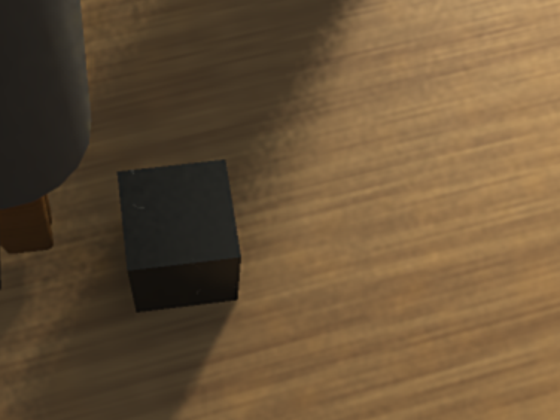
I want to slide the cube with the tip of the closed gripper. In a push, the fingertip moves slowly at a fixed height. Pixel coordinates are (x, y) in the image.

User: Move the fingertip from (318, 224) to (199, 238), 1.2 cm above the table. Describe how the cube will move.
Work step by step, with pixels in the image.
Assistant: In the image, it goes mostly left.
The center of mass is at (179, 238).
The push's line passes through the center of mass.
Pushing left, through the center of mass, slides it with almost no turn.
Answer: It slides along with almost no turn.
